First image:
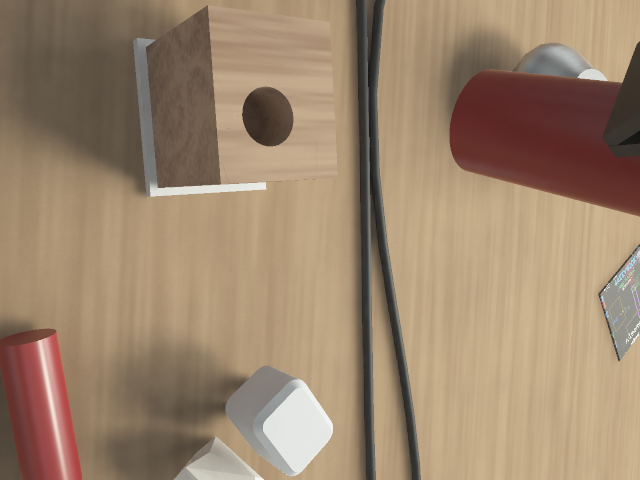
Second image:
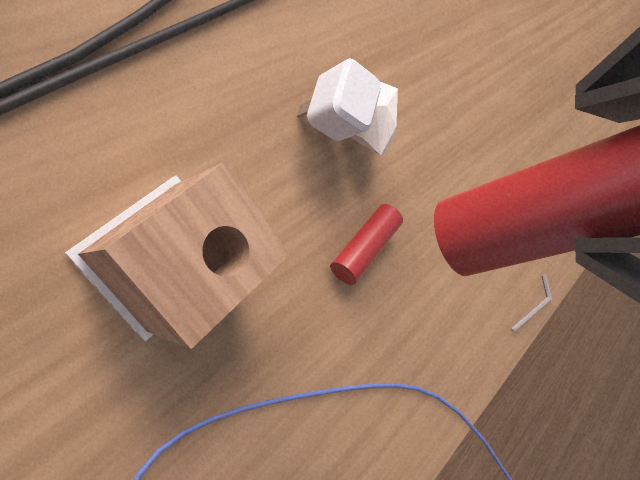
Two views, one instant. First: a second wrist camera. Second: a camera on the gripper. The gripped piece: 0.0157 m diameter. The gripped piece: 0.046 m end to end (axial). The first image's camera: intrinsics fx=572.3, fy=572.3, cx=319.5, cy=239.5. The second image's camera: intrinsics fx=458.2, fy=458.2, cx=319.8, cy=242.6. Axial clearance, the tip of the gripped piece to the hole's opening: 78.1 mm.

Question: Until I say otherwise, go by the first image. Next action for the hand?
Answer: Tilt the gripped piece's rear end 16 degrees up in the image, pivoting on its tip. Shift the gripped piece 9.0 mm up in the image and 9.6 mm away from the camera. Then guide it straight in.
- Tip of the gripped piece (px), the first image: (482, 122)
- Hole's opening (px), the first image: (268, 116)
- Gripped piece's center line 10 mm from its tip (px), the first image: (540, 132)
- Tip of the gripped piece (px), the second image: (456, 237)
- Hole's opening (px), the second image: (226, 251)
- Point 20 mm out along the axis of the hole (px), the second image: (256, 248)
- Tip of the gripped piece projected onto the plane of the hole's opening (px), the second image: (263, 250)
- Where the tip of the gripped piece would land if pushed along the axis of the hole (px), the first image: (245, 156)
